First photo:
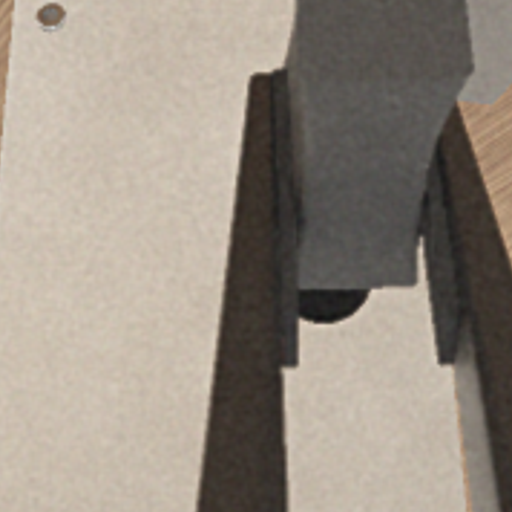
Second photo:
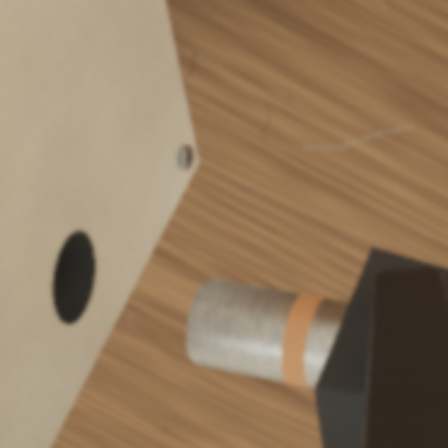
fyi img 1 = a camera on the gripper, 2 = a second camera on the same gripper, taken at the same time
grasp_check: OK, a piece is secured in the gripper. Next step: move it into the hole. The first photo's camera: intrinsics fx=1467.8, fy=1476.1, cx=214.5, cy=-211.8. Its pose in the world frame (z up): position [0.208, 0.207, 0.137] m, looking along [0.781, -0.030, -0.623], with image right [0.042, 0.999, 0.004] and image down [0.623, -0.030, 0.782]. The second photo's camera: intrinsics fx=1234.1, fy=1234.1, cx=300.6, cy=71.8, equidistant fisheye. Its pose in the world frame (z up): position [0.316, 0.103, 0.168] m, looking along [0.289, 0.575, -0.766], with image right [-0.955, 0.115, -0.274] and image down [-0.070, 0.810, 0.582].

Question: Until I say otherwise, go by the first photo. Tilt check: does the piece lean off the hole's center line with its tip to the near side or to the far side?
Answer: Far side
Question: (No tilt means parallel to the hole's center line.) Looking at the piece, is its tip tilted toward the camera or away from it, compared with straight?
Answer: away
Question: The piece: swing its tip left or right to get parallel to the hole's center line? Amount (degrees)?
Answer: 1° right
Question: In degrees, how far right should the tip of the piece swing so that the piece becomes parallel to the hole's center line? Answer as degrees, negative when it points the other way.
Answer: +1
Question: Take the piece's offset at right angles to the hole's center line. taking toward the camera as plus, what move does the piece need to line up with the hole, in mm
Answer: -2.6 mm
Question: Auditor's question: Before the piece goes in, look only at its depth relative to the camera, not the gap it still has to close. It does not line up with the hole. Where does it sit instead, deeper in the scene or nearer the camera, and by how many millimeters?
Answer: Nearer the camera, 2.6 mm
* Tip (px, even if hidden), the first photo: (339, 234)
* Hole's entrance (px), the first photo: (322, 272)
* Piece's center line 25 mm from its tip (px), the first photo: (350, 146)
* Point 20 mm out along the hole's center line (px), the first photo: (324, 207)
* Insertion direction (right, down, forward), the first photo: [0.04, 0.62, 0.78]
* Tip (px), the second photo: (203, 321)
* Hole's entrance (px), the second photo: (74, 277)
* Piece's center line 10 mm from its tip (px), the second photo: (278, 335)
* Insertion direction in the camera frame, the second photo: [-0.95, -0.07, 0.29]
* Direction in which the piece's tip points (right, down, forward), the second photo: [-0.94, -0.10, 0.31]
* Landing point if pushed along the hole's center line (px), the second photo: (69, 300)
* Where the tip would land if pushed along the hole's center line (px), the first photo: (335, 294)
